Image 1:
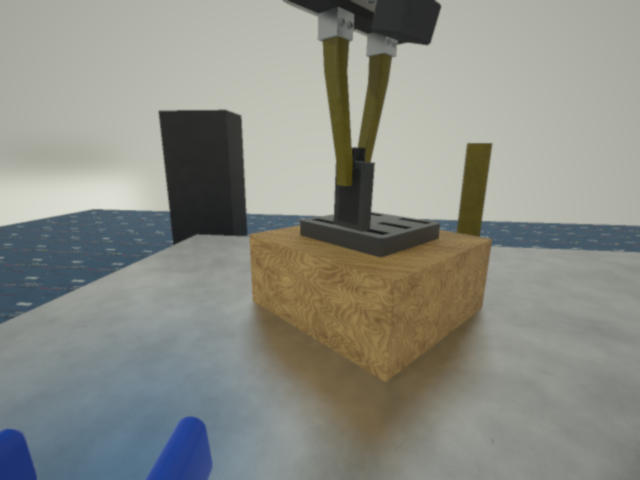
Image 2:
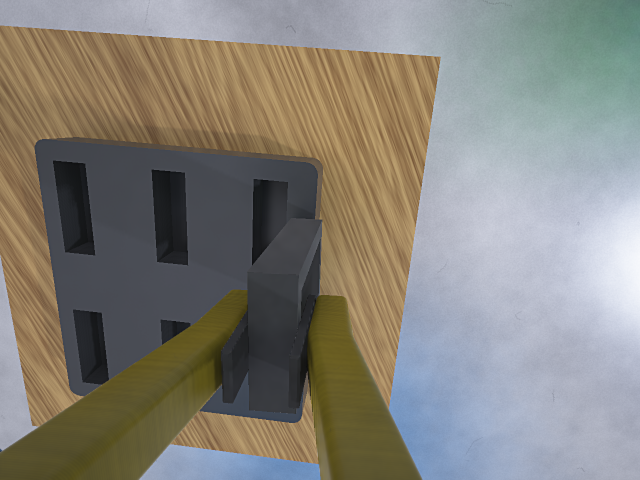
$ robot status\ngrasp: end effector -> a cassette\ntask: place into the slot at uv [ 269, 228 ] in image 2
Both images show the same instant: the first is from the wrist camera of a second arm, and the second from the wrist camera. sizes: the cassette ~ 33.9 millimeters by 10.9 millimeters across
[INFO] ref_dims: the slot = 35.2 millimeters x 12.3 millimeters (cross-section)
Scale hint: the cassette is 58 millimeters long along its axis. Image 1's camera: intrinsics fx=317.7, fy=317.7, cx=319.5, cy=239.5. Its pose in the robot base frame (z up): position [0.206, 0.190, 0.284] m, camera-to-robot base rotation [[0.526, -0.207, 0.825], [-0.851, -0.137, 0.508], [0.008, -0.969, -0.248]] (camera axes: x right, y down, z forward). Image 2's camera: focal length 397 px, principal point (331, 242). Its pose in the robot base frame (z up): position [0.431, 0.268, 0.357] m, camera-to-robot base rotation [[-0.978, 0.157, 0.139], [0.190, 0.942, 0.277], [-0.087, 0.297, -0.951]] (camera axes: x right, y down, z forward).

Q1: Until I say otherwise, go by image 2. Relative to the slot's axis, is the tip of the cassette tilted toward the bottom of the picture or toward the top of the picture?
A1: down
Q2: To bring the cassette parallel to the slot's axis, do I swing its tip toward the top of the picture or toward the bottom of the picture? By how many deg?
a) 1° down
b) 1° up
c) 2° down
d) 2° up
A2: d
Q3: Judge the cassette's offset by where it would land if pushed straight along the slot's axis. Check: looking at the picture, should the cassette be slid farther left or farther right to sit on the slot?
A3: Farther left
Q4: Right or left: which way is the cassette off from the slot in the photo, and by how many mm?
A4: Right, 14 mm
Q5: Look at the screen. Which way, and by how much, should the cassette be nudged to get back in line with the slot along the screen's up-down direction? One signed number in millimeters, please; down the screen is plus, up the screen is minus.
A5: -12 mm
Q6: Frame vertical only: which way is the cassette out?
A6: Toward the bottom
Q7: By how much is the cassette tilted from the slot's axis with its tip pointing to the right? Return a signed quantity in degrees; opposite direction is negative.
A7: -1
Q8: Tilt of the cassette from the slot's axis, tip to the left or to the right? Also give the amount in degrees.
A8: left, 1°
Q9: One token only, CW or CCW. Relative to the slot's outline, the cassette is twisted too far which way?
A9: CCW
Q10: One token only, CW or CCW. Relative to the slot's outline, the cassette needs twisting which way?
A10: CW
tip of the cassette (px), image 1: (351, 226)
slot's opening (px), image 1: (370, 230)
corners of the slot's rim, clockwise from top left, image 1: (351, 228), (360, 226), (390, 233), (382, 235)
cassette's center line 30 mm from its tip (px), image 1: (353, 194)
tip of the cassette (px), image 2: (305, 264)
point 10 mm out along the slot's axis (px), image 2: (262, 236)
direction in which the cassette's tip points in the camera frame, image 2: [0.06, -0.26, 0.96]
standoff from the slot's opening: 4 mm
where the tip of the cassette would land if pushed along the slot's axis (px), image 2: (307, 261)
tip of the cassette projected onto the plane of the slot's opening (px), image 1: (351, 231)
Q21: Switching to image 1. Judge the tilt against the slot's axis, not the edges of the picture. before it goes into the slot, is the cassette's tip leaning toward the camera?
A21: no
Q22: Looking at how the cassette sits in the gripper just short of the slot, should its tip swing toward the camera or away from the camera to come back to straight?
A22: Its tip should swing 3° toward the camera.
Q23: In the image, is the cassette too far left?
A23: Yes
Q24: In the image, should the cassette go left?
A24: No
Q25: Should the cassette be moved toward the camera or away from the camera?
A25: away from the camera
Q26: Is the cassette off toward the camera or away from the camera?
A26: toward the camera
